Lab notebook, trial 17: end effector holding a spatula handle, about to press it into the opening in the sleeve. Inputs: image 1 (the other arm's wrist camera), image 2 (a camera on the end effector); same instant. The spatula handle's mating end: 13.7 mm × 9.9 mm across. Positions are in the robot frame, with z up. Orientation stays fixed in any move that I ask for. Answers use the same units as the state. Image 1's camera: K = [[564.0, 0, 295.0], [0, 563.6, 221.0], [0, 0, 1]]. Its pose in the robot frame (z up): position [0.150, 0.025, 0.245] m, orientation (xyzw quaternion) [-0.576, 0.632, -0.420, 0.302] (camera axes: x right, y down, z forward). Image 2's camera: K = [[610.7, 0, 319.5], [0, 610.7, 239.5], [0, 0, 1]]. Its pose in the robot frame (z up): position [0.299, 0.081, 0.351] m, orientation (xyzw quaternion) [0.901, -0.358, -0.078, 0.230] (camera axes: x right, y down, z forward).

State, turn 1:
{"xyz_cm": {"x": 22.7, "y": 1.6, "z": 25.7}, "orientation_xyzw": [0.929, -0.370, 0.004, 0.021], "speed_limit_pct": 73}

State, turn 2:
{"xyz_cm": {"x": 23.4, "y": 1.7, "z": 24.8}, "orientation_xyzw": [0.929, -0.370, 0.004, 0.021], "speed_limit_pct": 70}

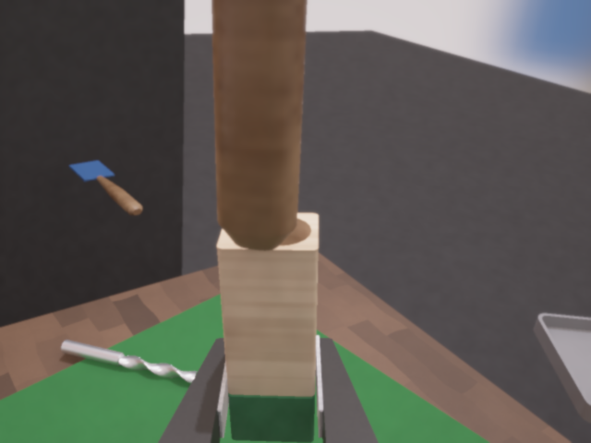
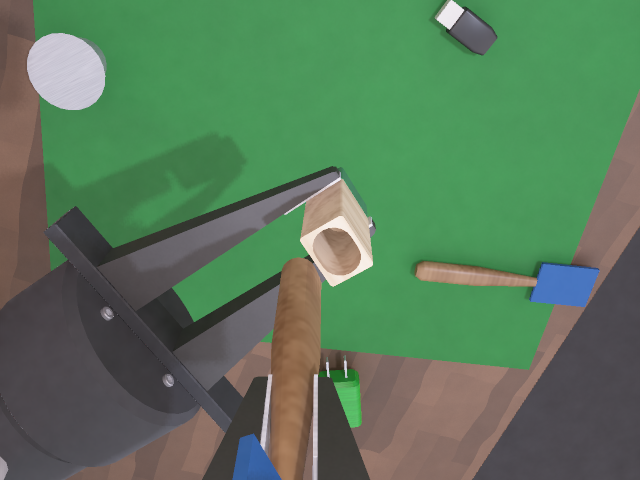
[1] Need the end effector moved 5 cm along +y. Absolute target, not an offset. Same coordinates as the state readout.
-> {"x": 23.4, "y": 6.7, "z": 24.8}
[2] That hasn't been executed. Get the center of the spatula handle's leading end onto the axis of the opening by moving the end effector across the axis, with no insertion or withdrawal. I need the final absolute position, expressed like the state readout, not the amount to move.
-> {"x": 24.5, "y": 1.4, "z": 24.8}
